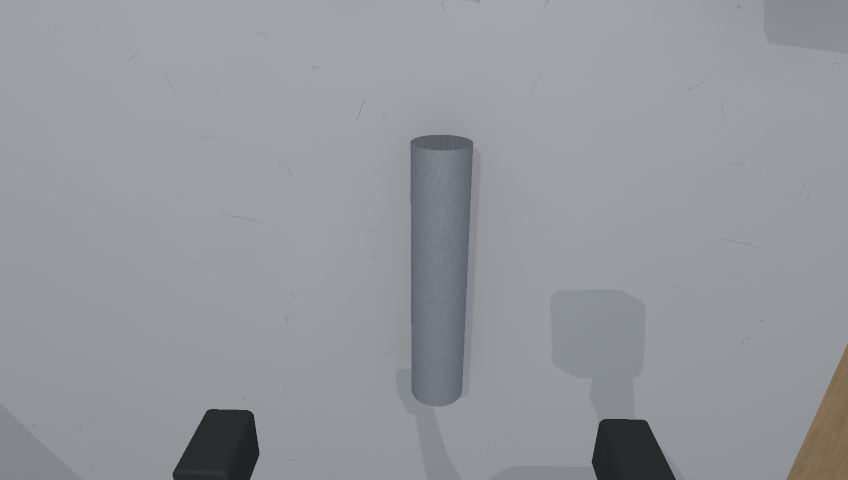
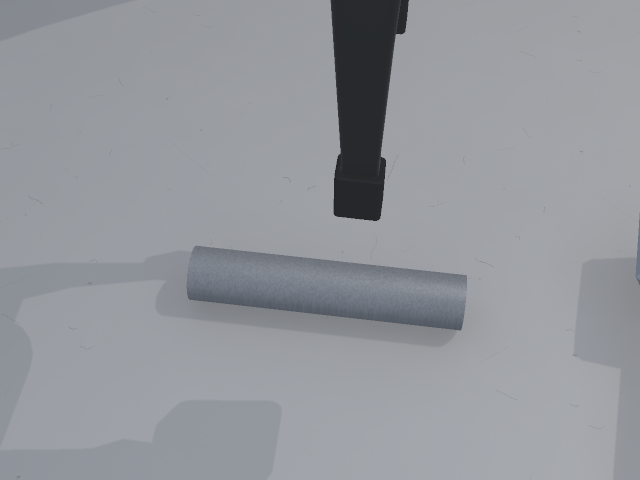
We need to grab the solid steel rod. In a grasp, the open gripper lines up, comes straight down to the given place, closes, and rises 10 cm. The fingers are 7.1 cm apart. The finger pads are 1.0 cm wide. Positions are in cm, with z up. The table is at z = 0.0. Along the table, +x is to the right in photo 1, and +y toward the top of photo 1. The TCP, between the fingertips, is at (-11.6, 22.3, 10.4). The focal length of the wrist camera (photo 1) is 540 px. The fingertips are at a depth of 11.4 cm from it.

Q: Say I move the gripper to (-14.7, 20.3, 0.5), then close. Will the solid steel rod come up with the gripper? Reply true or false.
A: false
